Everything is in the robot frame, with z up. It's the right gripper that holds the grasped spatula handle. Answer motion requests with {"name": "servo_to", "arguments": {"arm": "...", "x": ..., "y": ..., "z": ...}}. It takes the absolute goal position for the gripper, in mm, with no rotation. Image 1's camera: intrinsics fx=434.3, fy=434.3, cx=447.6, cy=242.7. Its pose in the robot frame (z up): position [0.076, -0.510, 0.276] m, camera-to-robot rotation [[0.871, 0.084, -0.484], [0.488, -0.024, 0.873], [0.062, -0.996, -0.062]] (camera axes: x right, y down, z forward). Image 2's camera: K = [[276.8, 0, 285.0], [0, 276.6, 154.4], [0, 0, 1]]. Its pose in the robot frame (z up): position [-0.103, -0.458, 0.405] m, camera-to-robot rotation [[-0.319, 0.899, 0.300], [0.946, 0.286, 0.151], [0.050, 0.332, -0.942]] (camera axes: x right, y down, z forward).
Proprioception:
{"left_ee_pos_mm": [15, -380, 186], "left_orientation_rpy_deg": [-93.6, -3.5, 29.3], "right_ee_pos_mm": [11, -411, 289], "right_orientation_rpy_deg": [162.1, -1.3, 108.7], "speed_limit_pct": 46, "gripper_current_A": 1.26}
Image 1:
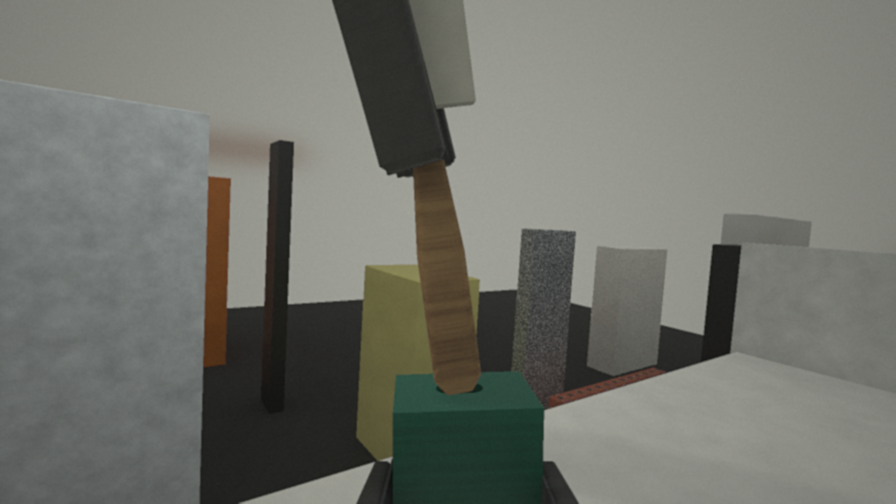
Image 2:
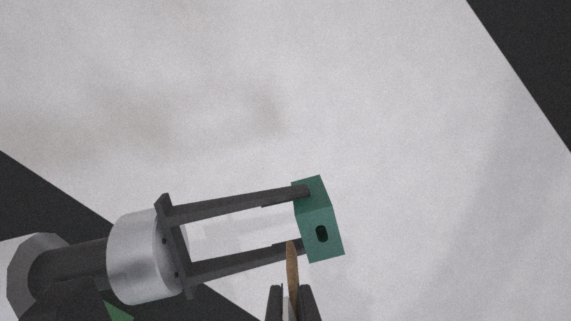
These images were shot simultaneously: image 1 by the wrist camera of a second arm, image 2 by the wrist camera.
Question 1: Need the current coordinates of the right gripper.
[11, -411, 289]
